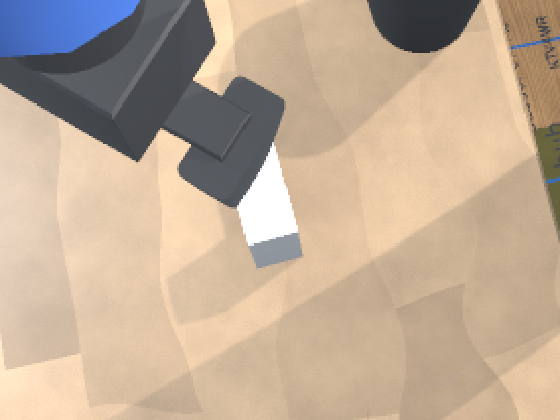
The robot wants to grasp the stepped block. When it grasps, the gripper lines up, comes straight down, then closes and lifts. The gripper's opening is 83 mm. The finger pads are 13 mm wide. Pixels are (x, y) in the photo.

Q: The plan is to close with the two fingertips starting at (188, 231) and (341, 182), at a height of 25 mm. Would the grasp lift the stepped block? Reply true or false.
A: true
